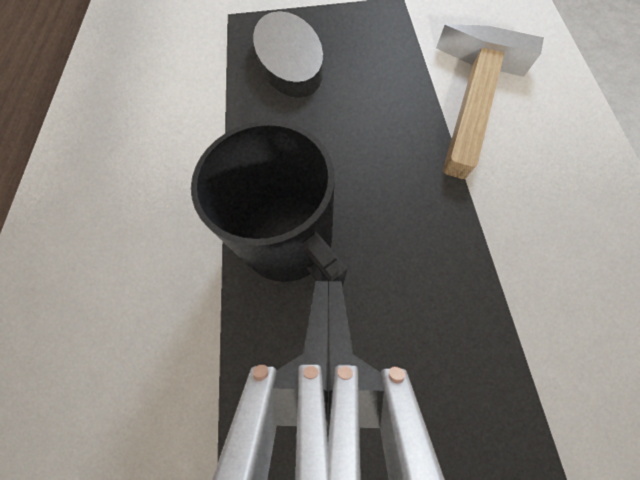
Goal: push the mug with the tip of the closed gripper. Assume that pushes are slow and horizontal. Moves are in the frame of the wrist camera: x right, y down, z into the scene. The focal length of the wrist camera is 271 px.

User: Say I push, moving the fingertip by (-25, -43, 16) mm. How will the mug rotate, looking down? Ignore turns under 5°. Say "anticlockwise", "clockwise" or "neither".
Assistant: neither

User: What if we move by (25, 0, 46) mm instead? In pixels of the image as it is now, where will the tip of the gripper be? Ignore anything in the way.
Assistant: (363, 281)
